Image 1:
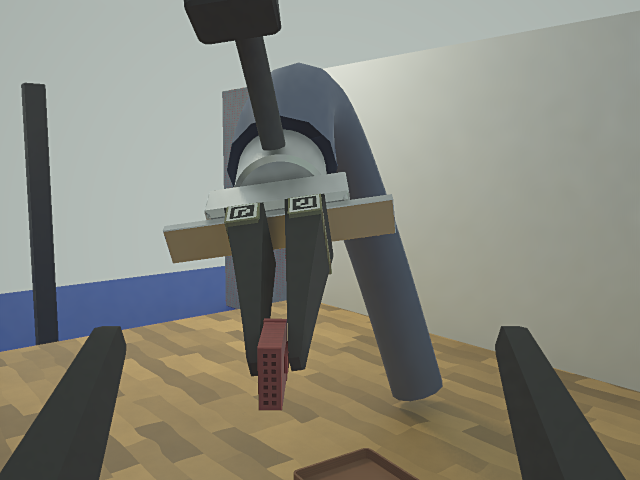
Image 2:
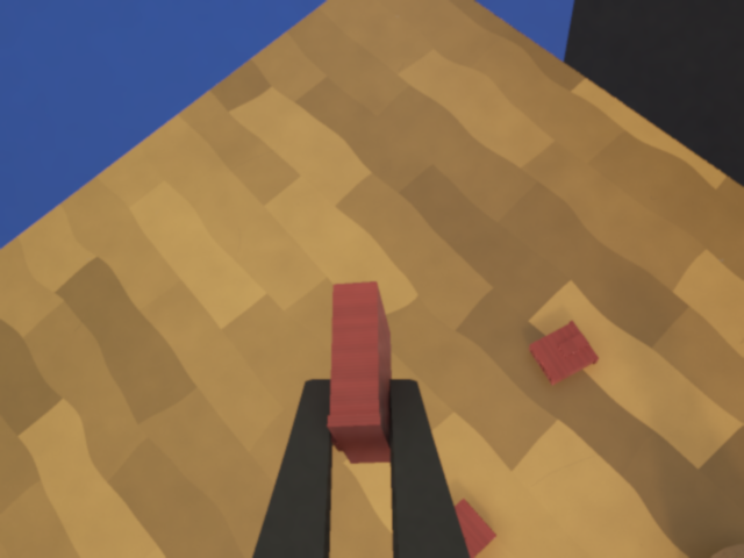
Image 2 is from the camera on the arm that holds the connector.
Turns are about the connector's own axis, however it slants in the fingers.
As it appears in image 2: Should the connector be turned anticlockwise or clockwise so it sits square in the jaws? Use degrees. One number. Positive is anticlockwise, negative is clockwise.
-8
